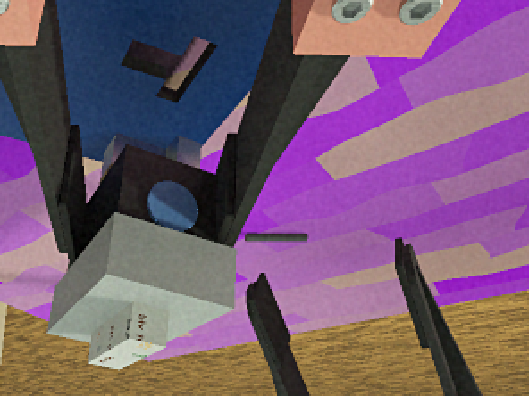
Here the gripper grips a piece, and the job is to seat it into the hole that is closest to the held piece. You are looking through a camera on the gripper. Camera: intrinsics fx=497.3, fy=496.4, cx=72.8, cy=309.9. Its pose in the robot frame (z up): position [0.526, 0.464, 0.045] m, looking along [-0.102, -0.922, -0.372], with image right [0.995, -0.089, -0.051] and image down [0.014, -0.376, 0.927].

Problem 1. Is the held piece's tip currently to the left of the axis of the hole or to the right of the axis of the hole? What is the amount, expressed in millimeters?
5 mm left
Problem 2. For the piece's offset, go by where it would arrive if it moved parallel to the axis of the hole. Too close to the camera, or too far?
Too far.
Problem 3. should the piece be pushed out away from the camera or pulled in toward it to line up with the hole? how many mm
pulled in toward the camera, 4 mm
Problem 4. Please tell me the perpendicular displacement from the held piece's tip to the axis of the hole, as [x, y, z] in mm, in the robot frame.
[4.9, 4.5, 0.0]
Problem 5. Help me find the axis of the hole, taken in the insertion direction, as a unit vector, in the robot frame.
[0.00, 0.00, -1.00]
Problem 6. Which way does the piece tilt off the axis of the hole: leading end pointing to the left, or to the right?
right
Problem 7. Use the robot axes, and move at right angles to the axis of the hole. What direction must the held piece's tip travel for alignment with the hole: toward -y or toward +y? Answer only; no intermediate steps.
+y
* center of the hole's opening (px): (162, 64)
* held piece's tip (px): (146, 153)
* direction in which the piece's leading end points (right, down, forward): [0.14, -0.93, 0.35]
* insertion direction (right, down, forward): [0.05, -0.93, 0.37]
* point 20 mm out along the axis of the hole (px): (163, 112)
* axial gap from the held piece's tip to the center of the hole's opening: 32 mm
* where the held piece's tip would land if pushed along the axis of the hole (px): (145, 76)
